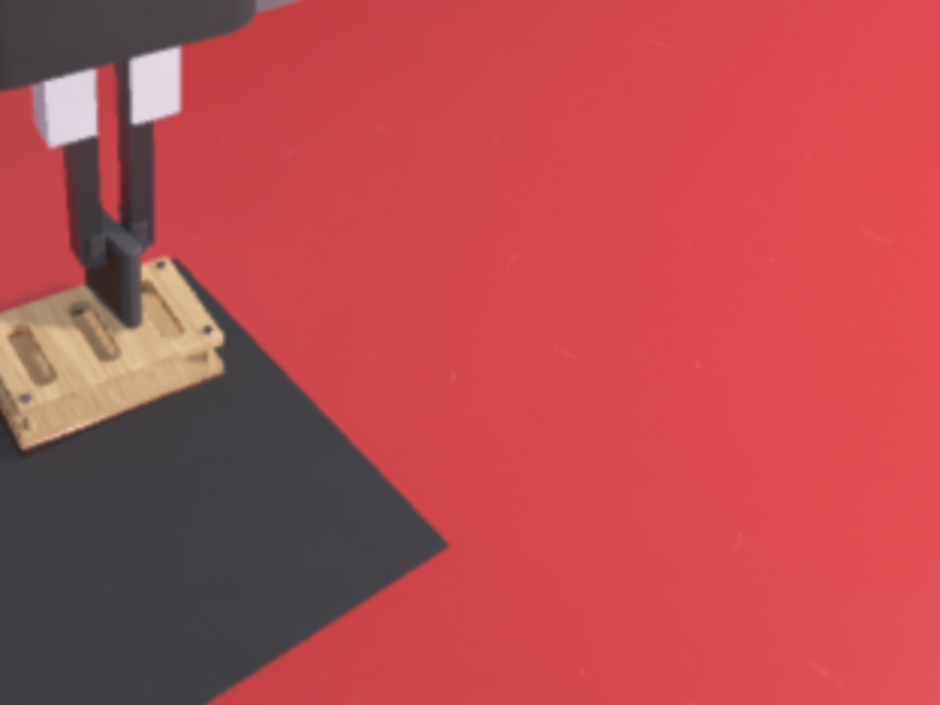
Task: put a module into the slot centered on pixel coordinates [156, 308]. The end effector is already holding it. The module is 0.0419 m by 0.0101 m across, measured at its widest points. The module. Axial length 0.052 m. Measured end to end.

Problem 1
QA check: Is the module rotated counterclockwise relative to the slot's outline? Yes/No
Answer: Yes
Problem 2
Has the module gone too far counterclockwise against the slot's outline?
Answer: Yes
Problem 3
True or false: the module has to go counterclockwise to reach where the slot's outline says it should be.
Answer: False.
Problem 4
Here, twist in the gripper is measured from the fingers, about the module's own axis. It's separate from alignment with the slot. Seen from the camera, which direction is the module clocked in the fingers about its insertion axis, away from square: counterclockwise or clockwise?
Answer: counterclockwise
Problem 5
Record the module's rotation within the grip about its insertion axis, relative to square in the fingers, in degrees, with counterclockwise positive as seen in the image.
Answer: +12°
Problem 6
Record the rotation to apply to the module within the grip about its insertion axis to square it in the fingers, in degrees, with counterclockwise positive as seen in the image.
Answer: -12°
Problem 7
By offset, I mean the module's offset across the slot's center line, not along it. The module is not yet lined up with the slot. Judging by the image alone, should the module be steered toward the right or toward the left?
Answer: Toward the right
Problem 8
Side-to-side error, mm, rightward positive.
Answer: -21.1 mm
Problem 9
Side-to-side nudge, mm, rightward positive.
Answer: 21.1 mm
